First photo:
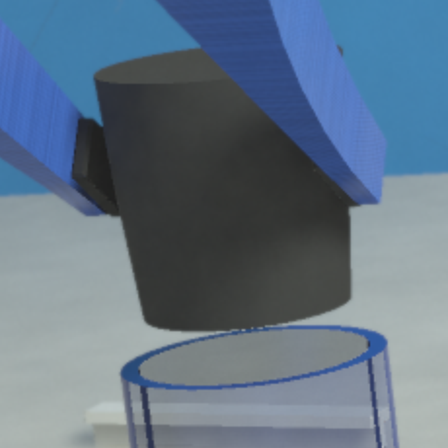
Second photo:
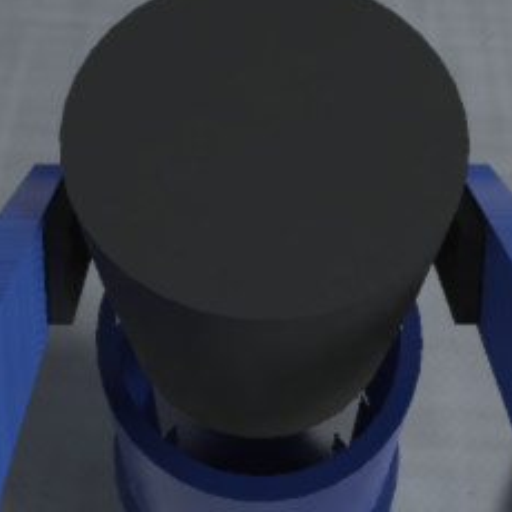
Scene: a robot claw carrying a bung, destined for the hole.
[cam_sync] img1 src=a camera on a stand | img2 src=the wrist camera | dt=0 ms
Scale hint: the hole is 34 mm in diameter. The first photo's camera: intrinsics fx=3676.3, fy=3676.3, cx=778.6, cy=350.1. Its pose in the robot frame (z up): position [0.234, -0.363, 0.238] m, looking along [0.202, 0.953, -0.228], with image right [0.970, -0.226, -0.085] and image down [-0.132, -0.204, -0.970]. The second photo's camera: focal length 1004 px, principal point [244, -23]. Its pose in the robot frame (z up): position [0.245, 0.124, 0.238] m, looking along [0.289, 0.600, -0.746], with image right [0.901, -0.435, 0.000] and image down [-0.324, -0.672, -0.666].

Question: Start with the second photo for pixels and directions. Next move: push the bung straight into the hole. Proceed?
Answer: Yes. It's lined up and straight, so push it straight in.
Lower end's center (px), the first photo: [248, 307]
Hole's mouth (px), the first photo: [254, 356]
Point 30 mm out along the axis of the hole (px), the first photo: [230, 155]
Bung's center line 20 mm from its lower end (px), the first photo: [231, 173]
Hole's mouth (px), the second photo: [259, 324]
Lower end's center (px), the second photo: [259, 298]
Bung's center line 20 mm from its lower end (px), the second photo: [261, 213]
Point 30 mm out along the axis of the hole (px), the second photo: [262, 199]
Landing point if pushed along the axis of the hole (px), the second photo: [258, 325]
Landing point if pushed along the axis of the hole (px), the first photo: [254, 356]
